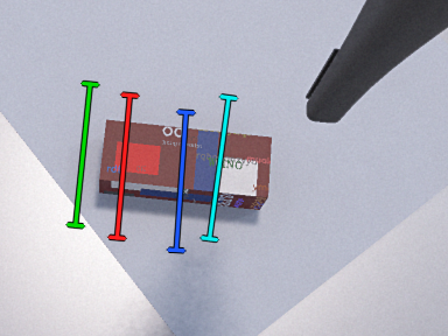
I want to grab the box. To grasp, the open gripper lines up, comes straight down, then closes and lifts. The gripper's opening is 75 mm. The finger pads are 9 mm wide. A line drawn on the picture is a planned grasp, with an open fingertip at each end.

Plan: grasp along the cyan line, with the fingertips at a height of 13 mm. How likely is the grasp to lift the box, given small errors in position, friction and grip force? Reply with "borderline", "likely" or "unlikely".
likely
